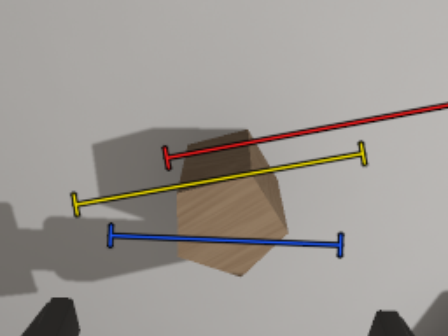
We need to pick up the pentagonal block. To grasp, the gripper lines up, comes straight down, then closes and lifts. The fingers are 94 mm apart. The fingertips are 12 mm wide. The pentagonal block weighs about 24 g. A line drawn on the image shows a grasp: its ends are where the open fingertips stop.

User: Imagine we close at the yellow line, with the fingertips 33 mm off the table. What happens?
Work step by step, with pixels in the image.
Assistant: Open fingertips: [75, 204] and [362, 153]
Way in: clear.
The fingers overlap it by 8 mm from their tips.
Width at the pads: 28 mm
Once gripped, the pads press on it about 20° from head-on.
Weight: about 24 g
Center of mass: [227, 200], 14 mm horizontally from the middle of where it's gripped
The pads can hold that.
Answer: It's held firmly, and lifts cleanly.
